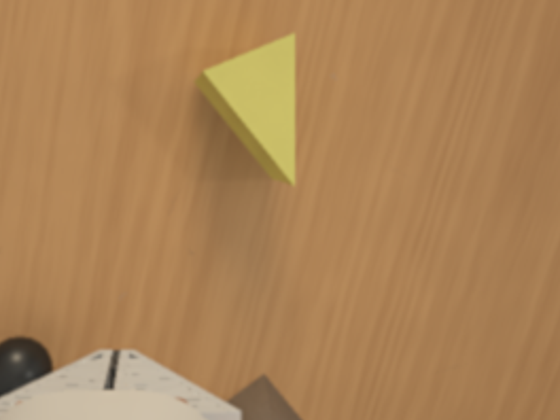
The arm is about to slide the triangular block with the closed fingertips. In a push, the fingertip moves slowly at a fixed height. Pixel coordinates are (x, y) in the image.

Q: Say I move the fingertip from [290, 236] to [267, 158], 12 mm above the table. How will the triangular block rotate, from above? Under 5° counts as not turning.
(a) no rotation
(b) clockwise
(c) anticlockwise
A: a
